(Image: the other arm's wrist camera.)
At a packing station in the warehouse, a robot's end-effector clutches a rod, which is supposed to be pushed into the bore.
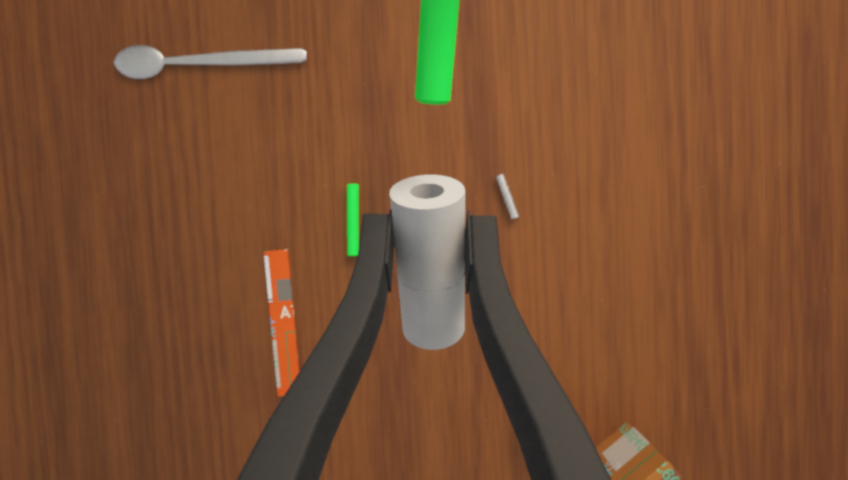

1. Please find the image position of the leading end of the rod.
(432, 102)
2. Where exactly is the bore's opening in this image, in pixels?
(427, 190)
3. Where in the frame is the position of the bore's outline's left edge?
(409, 191)
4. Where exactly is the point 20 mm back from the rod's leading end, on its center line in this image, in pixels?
(438, 22)
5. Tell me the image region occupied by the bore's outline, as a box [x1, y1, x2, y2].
[409, 183, 444, 198]
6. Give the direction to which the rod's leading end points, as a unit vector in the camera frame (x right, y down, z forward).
[-0.07, 0.92, 0.38]
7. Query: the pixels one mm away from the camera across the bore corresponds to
1.5
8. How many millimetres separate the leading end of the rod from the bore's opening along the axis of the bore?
25 mm
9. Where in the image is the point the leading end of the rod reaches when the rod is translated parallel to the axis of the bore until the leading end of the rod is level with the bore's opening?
(435, 185)
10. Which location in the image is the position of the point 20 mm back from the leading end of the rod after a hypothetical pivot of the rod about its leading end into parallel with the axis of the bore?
(429, 22)
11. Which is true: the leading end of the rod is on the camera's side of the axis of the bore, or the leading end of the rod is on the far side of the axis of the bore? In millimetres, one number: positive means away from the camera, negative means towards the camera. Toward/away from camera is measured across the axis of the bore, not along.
4
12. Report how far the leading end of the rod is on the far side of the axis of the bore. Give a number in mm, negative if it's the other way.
4
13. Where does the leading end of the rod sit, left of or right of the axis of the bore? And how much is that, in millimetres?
Right, 3 mm
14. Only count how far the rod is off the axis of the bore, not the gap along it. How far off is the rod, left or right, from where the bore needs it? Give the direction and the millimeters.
3 mm right
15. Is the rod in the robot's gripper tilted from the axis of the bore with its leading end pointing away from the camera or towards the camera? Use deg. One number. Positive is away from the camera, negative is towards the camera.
-10
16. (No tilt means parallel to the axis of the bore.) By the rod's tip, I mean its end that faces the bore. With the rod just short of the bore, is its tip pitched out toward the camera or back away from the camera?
Out toward the camera
